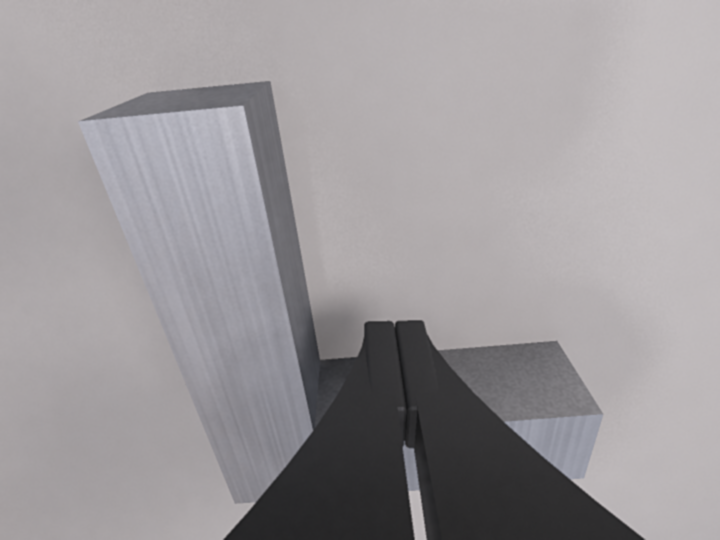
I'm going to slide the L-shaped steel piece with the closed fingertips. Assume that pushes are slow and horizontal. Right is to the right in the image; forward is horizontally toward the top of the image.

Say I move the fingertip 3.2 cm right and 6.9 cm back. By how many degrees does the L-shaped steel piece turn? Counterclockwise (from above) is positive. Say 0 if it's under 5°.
-18
